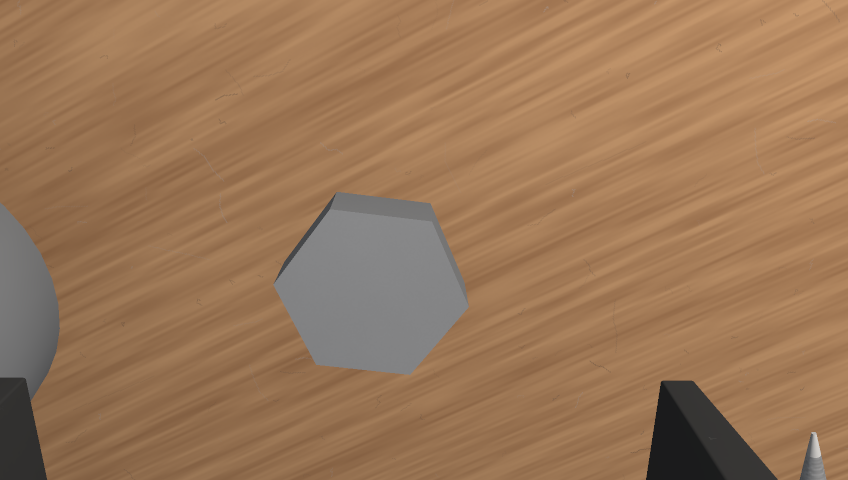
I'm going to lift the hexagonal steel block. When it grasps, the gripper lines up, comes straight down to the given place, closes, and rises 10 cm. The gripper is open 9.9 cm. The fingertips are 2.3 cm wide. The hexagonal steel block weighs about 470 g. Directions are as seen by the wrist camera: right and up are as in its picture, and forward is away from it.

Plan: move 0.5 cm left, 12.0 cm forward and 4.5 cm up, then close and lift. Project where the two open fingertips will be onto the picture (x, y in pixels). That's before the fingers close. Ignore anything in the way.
(225, 201) and (517, 204)

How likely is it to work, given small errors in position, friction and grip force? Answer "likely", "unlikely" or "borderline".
borderline

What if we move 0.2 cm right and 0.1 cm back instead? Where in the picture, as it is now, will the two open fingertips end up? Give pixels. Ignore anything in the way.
(45, 441) and (665, 443)

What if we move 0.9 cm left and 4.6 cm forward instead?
(111, 380) and (544, 382)
